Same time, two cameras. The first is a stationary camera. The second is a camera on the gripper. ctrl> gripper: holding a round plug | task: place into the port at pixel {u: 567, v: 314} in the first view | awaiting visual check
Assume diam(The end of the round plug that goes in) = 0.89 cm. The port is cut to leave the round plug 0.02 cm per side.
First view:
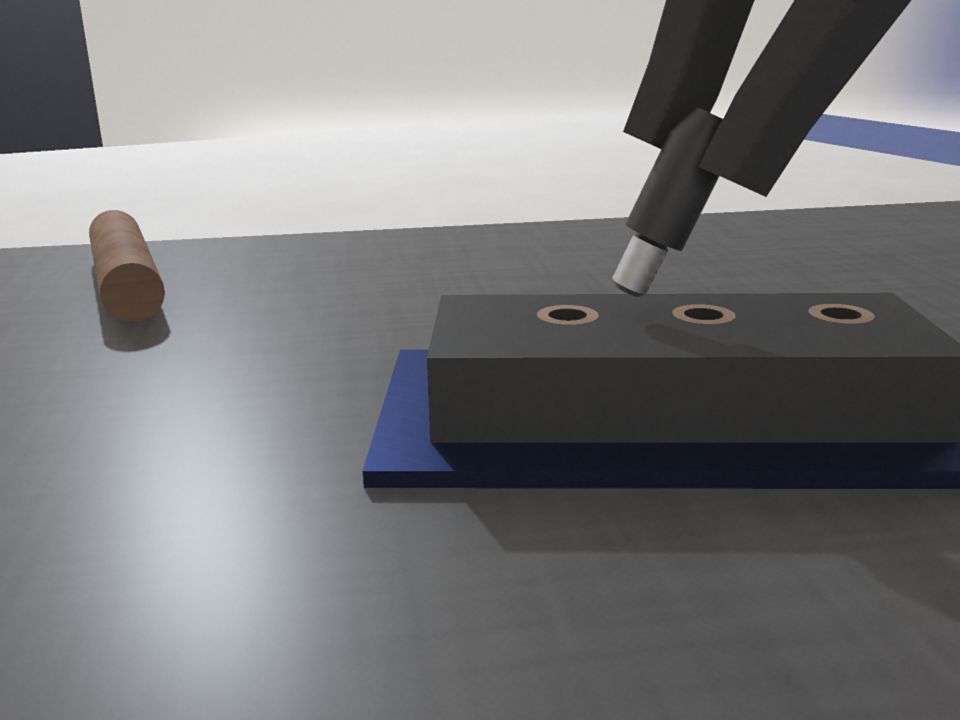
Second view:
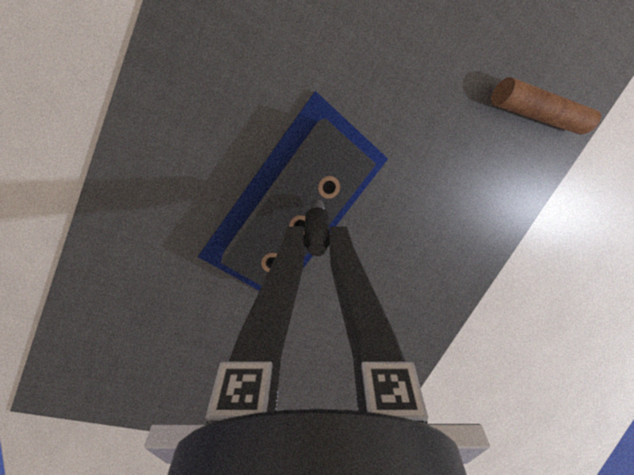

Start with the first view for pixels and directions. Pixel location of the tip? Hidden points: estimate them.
x=626, y=291
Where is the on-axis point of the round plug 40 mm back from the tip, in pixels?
x=705, y=132
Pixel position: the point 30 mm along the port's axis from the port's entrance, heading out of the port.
x=570, y=191
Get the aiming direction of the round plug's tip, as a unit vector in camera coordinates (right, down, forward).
[-0.40, 0.87, 0.28]
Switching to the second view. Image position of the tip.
x=316, y=204
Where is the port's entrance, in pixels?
x=329, y=187
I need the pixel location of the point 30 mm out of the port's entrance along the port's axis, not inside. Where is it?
x=342, y=195
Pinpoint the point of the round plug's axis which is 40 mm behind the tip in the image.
x=316, y=245
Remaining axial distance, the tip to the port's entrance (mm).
6.4 mm
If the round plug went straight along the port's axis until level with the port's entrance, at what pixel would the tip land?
x=314, y=202
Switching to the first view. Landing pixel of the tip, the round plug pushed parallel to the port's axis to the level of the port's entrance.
x=625, y=316
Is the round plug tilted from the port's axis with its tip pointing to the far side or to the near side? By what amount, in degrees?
Near side, 7°
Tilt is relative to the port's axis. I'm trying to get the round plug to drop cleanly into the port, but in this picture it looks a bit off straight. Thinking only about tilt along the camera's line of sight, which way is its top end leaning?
Away from the camera
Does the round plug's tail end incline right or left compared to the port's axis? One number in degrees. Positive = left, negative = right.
-24
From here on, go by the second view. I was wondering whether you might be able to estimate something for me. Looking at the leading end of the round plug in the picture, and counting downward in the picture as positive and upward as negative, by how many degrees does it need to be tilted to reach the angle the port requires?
+21°
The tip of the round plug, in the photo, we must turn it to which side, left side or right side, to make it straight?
left
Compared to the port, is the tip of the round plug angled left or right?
Right.
